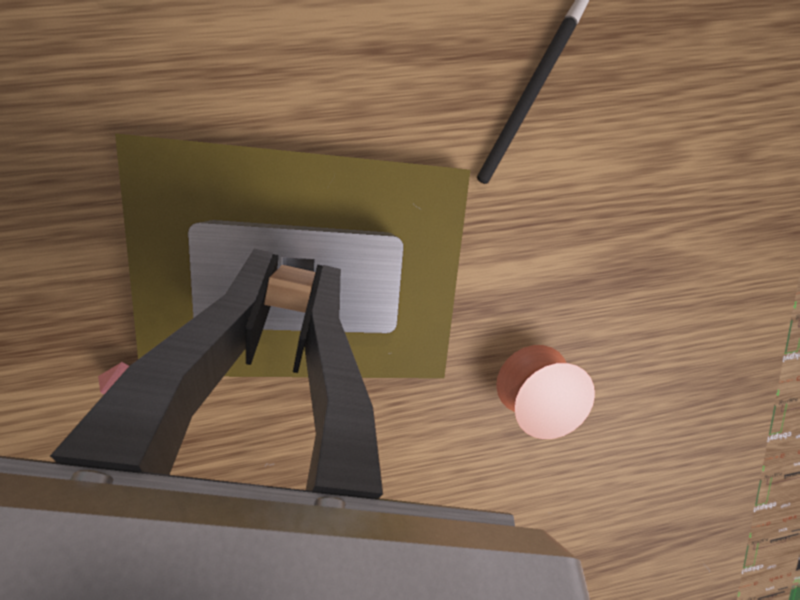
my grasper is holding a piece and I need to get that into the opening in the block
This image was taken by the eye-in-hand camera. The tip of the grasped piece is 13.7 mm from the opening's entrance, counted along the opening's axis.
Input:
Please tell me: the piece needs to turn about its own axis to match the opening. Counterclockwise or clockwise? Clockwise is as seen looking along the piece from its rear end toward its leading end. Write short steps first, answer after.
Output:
Across its leading end, its midline runs from (279, 275) to (313, 283)
Matched to the opening, that would run from (279, 278) to (313, 280)
So it's rolled about 10° clockwise
Answer: counterclockwise

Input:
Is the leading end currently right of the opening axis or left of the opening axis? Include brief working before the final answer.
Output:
Leading end at (296, 279), opening at (298, 269)
Gap along the axis ≈ 13.7 mm
Pushed straight in, it lands at (300, 271)
Its miss has a component of 2.4 px right
Scale that way ≈ 2.81 px/mm
Offset = 2.4 / 2.81 = 0.9 mm
Answer: right

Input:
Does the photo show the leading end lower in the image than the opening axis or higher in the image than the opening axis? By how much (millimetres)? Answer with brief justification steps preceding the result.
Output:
Leading end at (296, 279), opening at (298, 269)
Gap along the axis ≈ 13.7 mm
Pushed straight in, it lands at (300, 271)
Its miss has a component of 2.3 px down in the image
Scale that way ≈ 2.7 px/mm
Offset = 2.3 / 2.7 = 0.9 mm
Answer: 0.9 mm lower

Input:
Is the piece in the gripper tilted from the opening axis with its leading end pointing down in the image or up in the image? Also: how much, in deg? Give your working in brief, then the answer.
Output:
Leading end at (296, 279)
20 mm back along its center line: (290, 291)
If it were straight, that would be at (288, 294)
The difference has a component of 3.3 px up in the image
At about 3.46 px/mm, that's 3.3 / 3.46 = 1.0 mm
Its rear end leans asin(1.0 / 20) = 3° that way, so its leading end points down in the image
Answer: 3° down

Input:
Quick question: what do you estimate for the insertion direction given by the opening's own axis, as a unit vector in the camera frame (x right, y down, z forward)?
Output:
[-0.15, -0.27, 0.95]

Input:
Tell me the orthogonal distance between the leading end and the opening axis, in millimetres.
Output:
1.2
